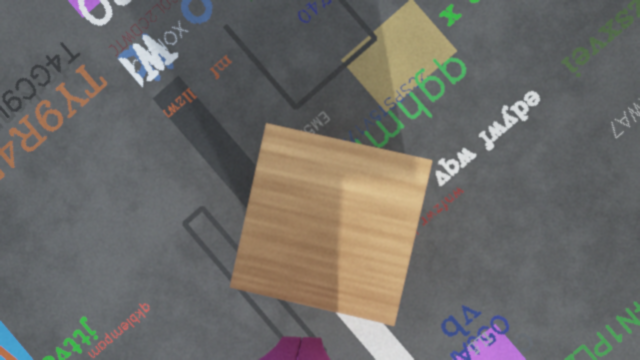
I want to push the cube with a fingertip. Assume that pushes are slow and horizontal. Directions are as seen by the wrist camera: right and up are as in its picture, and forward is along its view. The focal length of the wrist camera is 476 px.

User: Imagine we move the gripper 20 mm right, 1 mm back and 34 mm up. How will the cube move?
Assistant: It slides, and turns counterclockwise by about 20° (seen from above).

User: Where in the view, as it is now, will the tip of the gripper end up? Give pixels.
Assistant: (367, 237)

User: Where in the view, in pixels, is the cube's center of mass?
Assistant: (331, 216)

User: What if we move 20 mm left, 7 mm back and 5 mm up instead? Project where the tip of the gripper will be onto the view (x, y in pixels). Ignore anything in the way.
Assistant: (235, 336)
